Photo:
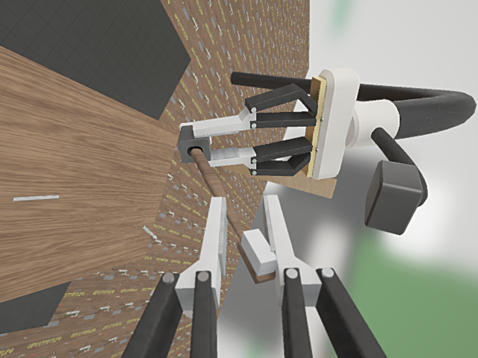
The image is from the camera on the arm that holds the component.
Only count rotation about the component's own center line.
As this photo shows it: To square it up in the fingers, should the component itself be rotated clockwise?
no
